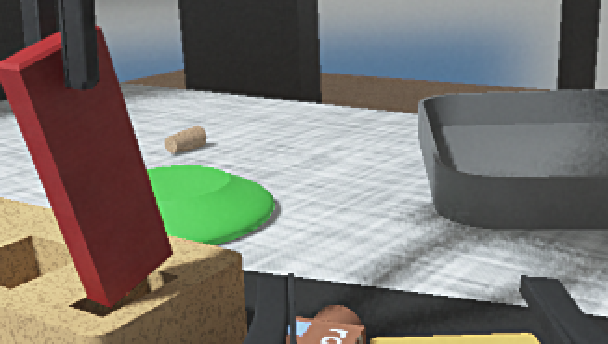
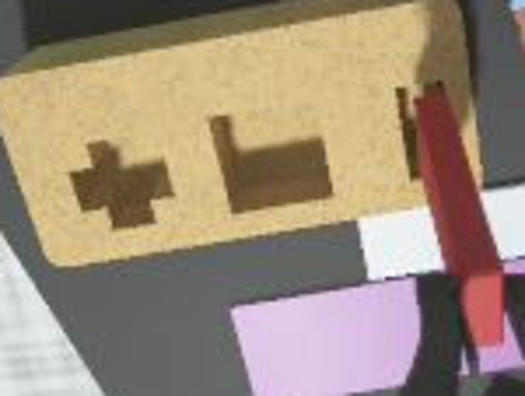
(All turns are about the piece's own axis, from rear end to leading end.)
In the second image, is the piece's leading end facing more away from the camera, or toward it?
away
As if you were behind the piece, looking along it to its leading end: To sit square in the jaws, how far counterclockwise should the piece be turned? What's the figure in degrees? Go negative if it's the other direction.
-7
